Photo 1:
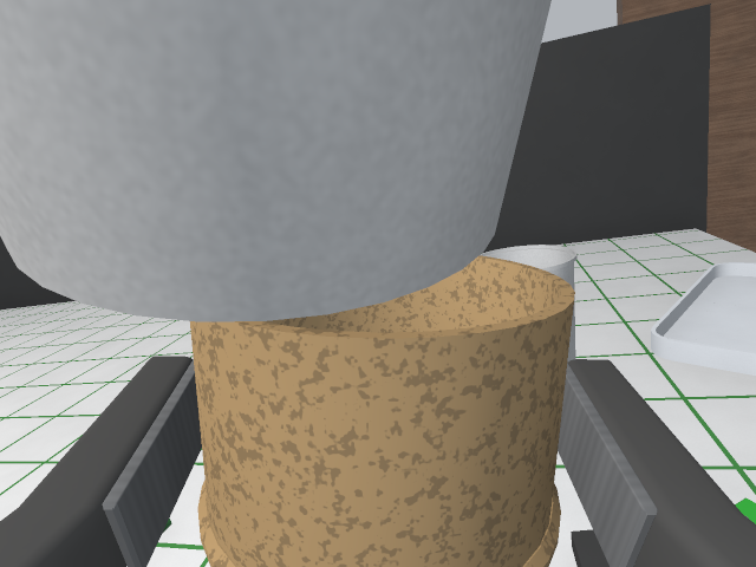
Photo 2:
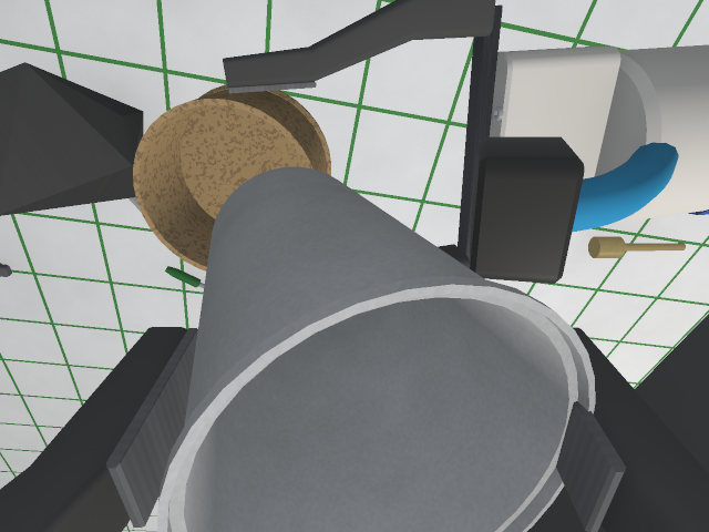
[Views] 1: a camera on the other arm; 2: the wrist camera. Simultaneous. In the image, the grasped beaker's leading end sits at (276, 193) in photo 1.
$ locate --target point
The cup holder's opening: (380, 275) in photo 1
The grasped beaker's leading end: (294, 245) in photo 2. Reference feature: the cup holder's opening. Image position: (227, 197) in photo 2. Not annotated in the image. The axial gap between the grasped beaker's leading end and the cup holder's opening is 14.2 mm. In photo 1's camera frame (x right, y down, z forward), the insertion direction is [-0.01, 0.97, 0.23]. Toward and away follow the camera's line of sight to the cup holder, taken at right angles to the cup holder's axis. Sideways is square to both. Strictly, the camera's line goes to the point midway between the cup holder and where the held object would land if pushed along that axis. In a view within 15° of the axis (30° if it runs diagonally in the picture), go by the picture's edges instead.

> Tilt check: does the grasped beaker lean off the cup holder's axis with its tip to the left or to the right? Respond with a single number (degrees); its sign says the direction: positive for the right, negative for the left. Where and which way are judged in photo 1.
-1
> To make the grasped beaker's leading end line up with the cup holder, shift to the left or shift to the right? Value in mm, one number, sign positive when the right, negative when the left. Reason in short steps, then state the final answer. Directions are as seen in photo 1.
Tip at (276, 193), cup holder at (380, 275)
Gap along the axis ≈ 14.2 mm
Pushed straight in, it lands at (281, 316)
Its miss has a component of 96.4 px to the left
Scale that way ≈ 7.07 px/mm
Offset = 96.4 / 7.07 = 13.6 mm
=> 13.6
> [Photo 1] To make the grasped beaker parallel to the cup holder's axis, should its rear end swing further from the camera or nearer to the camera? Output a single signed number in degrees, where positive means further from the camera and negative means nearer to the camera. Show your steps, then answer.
If it were straight, the grasped beaker would be seen about 88° from end-on
It's seen about 70° from end-on
Its rear end leans 88 - 70 = 18° nearer to the camera, so its tip points further from the camera
=> 18
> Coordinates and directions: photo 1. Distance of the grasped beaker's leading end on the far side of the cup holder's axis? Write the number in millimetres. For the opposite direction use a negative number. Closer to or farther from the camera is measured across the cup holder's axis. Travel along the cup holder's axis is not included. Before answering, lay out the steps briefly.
Photo 1: tip at (276, 193), cup holder at (380, 275)
Photo 2: tip at (294, 245), cup holder at (227, 197)
Let g be the gap along the axis, d the offset away from photo 1's camera, and s the offset to the right in photo 1
s ≈ -13.6 mm
In photo 1 it looks 9.0 mm out along the axis: 0.98 g + 0.21 d + 0.02 s = 9.0
In photo 2 it looks -1.7 mm out along the axis: 0.43 g + 0.72 d - 0.55 s = -1.7
Solving: g = 14.0 mm, d = -21.1 mm
=> -21.1
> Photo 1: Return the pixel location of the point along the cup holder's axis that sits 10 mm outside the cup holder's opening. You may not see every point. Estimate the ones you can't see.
(380, 215)
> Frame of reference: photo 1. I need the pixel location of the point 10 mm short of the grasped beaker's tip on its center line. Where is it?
(268, 95)
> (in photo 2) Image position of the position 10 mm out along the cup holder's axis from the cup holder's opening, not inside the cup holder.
(217, 207)
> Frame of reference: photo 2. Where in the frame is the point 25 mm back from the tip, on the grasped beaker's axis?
(310, 281)
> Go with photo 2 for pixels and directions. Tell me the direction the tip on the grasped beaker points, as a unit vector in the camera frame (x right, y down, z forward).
[-0.29, -0.40, 0.87]
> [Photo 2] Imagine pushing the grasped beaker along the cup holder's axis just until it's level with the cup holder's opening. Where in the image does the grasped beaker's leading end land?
(300, 227)
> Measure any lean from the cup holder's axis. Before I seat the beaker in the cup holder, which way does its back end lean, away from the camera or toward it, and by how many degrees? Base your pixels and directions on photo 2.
Toward the camera, by 13 degrees.
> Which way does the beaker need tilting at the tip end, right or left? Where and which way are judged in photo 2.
Right
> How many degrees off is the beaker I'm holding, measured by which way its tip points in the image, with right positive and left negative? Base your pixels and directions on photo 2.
-13°
